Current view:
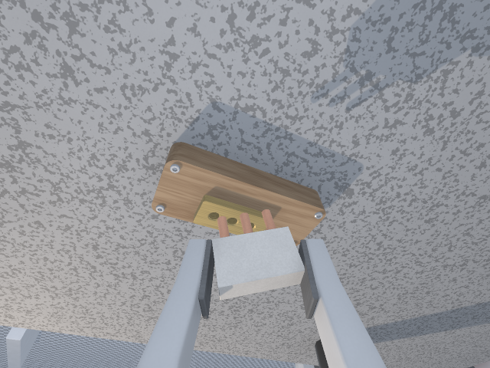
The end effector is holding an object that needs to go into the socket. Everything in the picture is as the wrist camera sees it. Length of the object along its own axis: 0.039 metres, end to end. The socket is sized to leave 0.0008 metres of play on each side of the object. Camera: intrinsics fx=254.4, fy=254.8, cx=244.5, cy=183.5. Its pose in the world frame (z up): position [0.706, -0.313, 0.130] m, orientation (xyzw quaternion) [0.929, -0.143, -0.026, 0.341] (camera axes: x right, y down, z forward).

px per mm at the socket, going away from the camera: 1.1

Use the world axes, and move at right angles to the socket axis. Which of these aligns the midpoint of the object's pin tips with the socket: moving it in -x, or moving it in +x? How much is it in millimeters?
-x, 11.8 mm

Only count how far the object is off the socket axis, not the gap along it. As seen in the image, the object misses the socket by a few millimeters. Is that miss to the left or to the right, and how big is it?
To the right, 6.8 mm

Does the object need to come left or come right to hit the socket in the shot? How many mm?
Left, 6.8 mm
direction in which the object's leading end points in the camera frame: [-0.20, -0.68, 0.70]

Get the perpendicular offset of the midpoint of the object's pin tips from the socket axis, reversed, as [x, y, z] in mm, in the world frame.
[-11.8, -16.3, 0.0]

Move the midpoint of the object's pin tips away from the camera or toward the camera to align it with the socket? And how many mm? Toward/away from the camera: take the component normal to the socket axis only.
away, 18.9 mm
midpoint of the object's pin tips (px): (244, 215)
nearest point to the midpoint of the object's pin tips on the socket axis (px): (232, 238)
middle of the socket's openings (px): (232, 221)
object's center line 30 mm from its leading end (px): (257, 266)

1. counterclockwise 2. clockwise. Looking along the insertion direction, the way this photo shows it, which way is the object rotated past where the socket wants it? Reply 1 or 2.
1

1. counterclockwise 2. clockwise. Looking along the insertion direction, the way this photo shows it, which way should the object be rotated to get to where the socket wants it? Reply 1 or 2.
2

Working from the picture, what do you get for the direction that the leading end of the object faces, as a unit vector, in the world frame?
[-0.13, 0.11, -0.99]
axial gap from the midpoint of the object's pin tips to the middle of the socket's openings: 12.8 mm

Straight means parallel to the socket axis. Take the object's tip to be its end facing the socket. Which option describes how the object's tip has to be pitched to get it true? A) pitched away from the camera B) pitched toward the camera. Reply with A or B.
A

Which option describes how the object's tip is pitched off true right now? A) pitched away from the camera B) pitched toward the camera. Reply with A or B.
B

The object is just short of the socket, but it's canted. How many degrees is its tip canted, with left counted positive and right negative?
+9°
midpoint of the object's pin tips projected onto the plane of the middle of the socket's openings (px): (243, 199)
